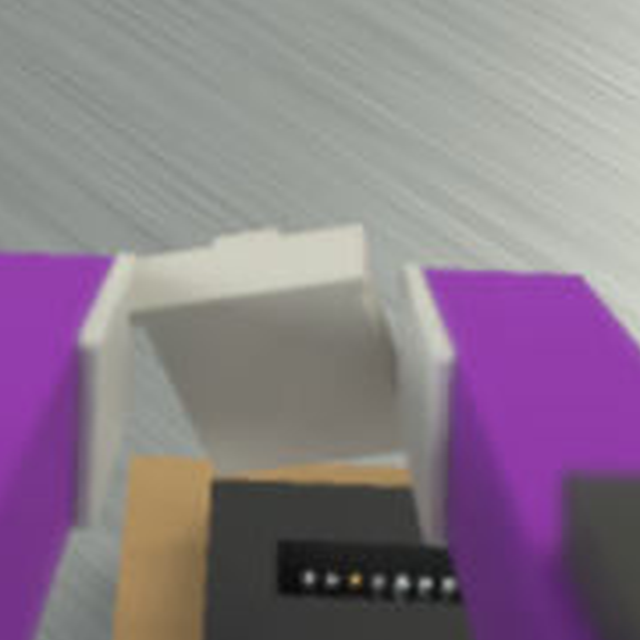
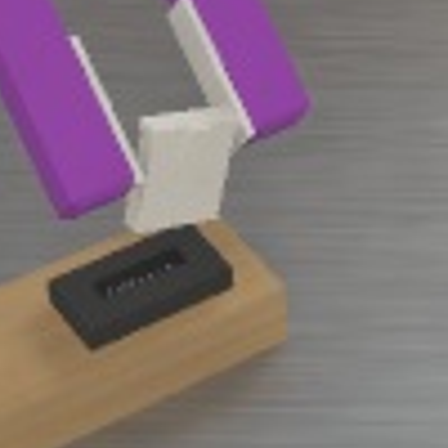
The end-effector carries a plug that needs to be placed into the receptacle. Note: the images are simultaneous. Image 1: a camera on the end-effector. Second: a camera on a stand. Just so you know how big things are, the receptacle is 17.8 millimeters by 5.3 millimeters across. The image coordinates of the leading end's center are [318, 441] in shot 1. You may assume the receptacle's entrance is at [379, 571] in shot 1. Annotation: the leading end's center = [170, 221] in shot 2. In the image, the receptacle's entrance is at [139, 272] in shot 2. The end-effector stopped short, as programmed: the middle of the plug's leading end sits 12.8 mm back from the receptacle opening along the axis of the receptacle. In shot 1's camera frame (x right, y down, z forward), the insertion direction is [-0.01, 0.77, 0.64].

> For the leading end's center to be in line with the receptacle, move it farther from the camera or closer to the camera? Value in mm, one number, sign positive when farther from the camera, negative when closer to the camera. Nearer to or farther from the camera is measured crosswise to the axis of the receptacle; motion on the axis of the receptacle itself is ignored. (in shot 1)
-3

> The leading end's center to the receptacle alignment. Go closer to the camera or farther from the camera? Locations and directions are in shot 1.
Closer

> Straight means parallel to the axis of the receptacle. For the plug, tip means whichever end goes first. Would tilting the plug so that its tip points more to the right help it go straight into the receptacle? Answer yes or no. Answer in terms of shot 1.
no

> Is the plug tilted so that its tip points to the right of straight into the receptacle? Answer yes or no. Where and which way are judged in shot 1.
yes

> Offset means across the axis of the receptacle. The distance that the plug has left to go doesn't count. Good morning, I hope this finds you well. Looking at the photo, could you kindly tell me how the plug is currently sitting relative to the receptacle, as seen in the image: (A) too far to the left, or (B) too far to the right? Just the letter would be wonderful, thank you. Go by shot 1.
A

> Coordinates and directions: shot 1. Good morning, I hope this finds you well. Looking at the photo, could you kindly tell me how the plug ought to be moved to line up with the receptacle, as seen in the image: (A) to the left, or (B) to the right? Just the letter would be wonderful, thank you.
B

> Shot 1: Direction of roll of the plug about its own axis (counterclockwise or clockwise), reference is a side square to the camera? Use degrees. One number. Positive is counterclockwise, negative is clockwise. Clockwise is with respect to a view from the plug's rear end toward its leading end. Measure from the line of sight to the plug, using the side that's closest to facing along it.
-20
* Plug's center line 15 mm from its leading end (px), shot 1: [270, 332]
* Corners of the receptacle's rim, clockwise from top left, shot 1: [276, 539], [482, 548], [486, 605], [275, 595]
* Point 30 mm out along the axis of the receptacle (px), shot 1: [403, 359]
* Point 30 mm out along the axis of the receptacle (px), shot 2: [122, 151]
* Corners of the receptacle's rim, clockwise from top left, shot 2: [89, 283], [175, 246], [188, 260], [102, 299]
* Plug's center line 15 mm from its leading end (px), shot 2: [184, 154]
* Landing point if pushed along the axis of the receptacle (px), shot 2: [176, 271]
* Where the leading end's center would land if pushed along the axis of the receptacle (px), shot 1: [312, 526]
